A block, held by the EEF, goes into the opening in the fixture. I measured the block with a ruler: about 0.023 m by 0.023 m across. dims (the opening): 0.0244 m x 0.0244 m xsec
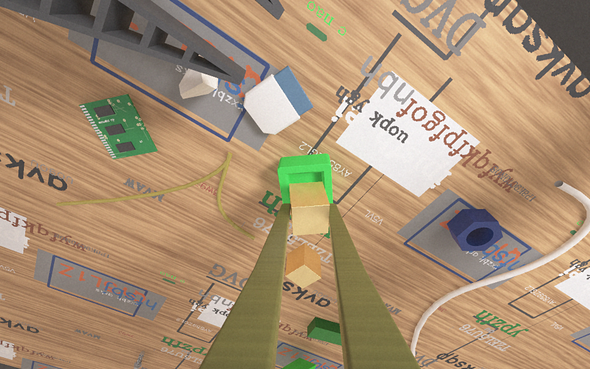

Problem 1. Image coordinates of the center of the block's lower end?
x=306, y=196
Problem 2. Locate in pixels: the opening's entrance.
x=306, y=188
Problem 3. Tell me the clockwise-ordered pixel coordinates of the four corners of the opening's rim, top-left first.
x=287, y=175, x=321, y=173, x=323, y=201, x=291, y=203
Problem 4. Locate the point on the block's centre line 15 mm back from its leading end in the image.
x=308, y=209
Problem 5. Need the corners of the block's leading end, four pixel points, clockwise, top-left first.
x=289, y=183, x=322, y=181, x=321, y=207, x=290, y=209
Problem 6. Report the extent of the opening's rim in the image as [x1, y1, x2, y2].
[287, 173, 323, 203]
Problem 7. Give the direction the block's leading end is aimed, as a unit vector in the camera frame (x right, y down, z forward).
[-0.08, -0.52, 0.85]
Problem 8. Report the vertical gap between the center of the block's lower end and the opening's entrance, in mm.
10.1
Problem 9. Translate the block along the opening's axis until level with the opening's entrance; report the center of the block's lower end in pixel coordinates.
x=306, y=188
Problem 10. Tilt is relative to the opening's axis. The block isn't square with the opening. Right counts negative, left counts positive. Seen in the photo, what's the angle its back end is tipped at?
-7°
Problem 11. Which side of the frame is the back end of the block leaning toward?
Right
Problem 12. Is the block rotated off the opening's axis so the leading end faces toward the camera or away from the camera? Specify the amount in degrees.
2 degrees toward
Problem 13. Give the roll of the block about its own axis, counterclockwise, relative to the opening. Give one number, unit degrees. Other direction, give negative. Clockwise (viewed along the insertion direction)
-5
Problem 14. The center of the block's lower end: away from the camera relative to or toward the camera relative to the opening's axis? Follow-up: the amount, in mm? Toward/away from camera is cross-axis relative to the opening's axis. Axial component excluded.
0.2 mm toward
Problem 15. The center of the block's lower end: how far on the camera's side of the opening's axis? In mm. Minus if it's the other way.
0.2
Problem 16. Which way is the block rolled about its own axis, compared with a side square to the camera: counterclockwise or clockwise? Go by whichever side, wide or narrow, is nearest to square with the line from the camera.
clockwise
